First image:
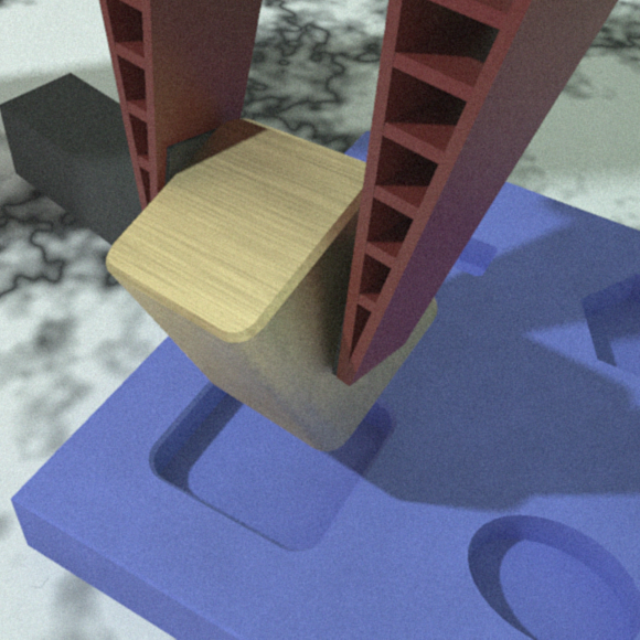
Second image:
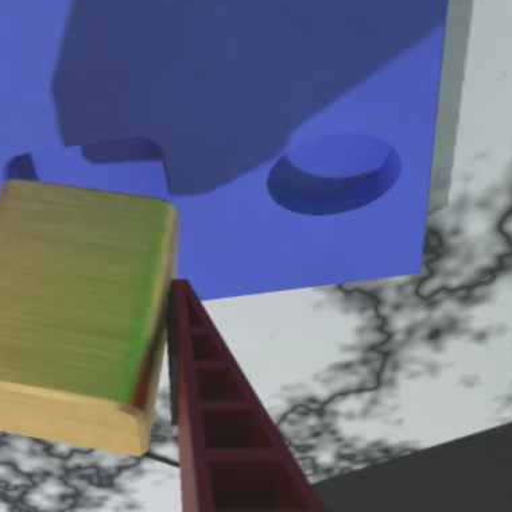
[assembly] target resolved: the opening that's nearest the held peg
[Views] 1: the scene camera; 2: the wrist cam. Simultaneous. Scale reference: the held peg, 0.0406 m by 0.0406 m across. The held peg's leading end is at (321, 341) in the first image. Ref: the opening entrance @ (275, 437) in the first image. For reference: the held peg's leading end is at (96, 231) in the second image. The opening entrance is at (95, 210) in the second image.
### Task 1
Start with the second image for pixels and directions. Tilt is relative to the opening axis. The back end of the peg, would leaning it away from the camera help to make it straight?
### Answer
No
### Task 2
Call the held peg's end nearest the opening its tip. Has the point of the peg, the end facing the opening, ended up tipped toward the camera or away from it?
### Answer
Toward the camera
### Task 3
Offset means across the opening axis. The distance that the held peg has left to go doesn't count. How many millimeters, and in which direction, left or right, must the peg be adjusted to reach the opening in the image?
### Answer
0.8 mm, left
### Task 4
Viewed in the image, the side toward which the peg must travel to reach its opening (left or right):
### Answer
Left
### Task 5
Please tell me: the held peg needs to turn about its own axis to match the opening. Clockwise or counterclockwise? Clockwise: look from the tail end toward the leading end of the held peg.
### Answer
counterclockwise
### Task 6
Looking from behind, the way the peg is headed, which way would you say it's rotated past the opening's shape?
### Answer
Clockwise.
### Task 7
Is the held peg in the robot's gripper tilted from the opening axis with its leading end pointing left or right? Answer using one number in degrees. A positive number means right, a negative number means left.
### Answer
+8
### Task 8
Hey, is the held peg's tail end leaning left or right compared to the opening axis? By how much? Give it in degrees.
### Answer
8° left
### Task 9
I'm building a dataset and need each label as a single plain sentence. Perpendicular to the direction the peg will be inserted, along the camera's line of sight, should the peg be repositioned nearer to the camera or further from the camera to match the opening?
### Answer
It should be repositioned further from the camera.
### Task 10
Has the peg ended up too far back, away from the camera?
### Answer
No
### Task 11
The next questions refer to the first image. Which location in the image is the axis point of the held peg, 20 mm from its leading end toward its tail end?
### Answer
(286, 291)
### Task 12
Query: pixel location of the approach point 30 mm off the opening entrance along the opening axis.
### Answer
(275, 351)
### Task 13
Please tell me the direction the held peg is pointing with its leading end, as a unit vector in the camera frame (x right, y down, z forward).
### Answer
[0.32, 0.58, 0.75]
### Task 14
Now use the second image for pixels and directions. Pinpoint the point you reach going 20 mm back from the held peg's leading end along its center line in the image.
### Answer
(76, 307)
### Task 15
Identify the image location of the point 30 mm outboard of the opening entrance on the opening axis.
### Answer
(88, 284)
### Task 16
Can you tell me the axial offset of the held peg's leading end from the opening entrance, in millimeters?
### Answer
24.3
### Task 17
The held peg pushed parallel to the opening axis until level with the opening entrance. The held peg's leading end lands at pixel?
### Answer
(101, 175)
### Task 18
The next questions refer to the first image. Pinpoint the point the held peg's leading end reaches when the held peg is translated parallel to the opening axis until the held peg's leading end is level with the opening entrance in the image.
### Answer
(317, 410)
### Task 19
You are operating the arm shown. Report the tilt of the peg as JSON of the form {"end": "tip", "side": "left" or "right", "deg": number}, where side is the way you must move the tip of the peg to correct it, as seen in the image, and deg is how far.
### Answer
{"end": "tip", "side": "left", "deg": 22}
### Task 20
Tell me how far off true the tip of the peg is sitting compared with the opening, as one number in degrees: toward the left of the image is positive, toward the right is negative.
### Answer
-22°
